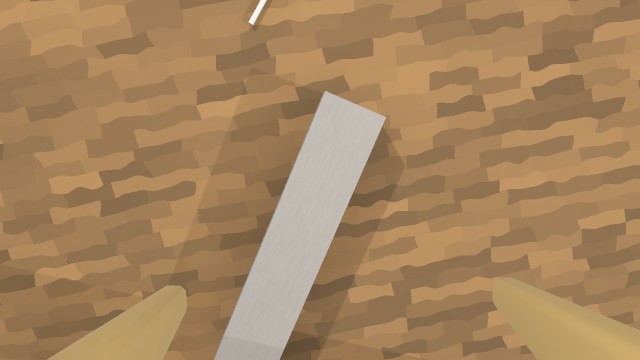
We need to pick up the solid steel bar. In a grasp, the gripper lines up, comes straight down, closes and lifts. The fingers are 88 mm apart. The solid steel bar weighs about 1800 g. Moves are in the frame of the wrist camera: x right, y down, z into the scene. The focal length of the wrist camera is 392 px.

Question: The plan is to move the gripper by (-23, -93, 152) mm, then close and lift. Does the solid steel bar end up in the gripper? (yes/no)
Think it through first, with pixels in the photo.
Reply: Open fingertips: (228, 91) and (359, 91)
Their height above the table: 9 mm
Way in: clear.
The fingers overlap it by 19 mm from their tips.
They only catch its edge, so the first finger pushes it aside.
Answer: no

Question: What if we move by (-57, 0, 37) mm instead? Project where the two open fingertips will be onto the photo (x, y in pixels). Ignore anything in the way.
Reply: (69, 269) and (303, 263)

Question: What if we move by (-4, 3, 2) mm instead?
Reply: (176, 306) and (477, 299)

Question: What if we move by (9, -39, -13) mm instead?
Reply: (202, 159) and (549, 155)

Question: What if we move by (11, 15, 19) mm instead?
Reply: (240, 324) and (500, 317)

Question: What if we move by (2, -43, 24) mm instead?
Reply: (215, 151) and (467, 148)

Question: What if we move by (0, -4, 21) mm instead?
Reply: (207, 268) and (465, 262)
